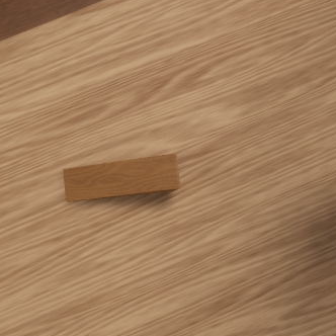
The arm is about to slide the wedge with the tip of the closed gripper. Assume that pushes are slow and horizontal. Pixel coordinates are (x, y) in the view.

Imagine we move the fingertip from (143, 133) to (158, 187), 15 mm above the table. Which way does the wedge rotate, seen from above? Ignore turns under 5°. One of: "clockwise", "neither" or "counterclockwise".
clockwise
